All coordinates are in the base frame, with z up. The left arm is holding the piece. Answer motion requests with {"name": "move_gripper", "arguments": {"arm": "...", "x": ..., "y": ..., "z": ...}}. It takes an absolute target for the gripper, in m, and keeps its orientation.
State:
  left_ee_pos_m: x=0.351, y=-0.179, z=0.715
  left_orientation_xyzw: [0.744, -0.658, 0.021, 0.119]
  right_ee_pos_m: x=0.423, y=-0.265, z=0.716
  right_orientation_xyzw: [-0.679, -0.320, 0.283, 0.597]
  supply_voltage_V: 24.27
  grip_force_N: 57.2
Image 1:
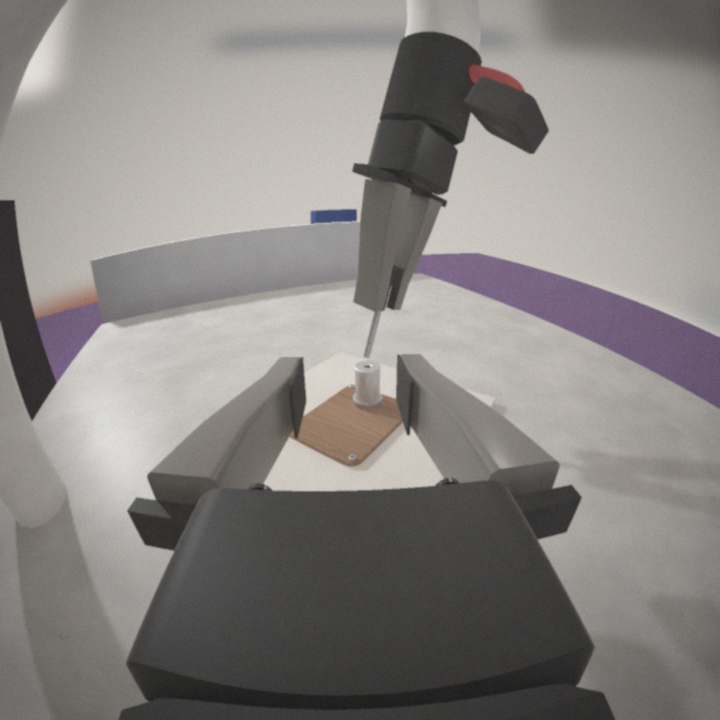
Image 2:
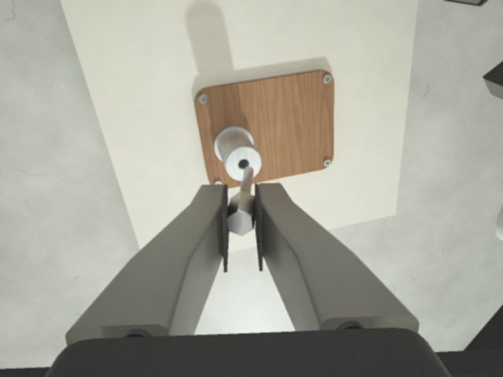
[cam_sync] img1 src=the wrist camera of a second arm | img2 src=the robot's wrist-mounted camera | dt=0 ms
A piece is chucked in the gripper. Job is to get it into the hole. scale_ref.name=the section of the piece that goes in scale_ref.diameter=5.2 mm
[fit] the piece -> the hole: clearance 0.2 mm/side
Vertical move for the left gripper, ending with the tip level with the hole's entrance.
{"name": "move_gripper", "arguments": {"arm": "left", "x": 0.351, "y": -0.179, "z": 0.707}}
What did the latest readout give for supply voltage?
24.27 V
